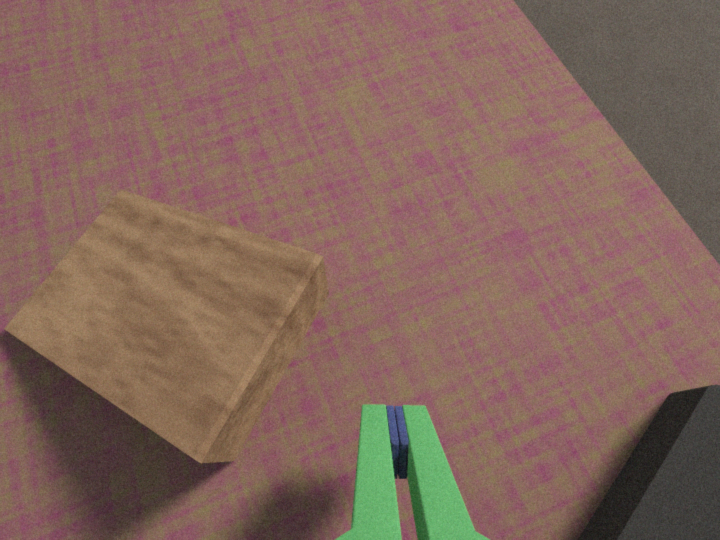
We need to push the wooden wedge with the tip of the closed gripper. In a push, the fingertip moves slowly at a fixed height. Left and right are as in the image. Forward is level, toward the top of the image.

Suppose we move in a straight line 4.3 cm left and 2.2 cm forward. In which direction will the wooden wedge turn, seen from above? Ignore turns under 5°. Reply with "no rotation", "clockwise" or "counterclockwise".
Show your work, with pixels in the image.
The push goes from [393, 421] to [235, 339].
In the image, it goes mostly left.
The center of mass is at [192, 318]. Projected to the push's height, it's at [181, 309].
The push's line passes through the center of mass.
Pushing left, through the center of mass, slides it with almost no turn.
Answer: no rotation
